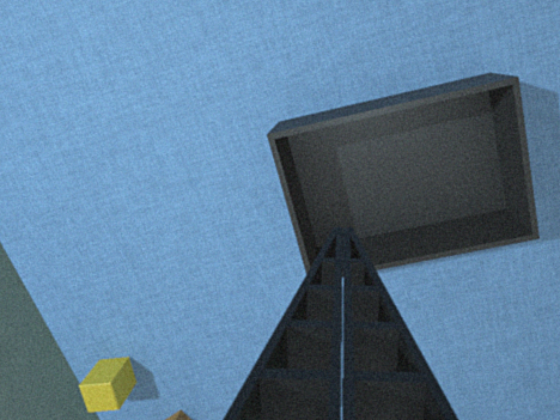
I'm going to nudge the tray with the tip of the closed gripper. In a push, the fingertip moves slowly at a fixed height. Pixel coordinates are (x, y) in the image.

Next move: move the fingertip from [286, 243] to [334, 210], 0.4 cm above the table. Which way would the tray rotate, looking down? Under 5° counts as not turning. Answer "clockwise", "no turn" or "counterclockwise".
no turn
